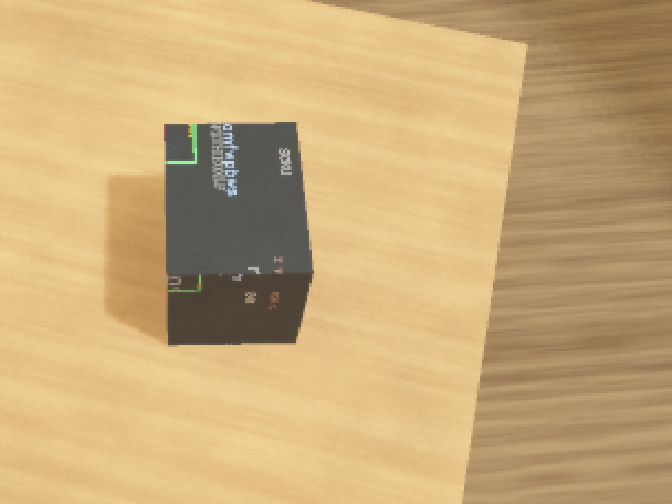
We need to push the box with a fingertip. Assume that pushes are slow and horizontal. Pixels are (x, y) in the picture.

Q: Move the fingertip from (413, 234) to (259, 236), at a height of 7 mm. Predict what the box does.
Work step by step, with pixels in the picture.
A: In the picture, it goes mostly left.
The center of mass is at (231, 235). Projected to the push's height, it's at (228, 261).
The push's line passes above the center of mass.
Pushing left, above the center of mass, turns it counterclockwise.
Answer: It slides, and turns counterclockwise by about 10° (seen from above).
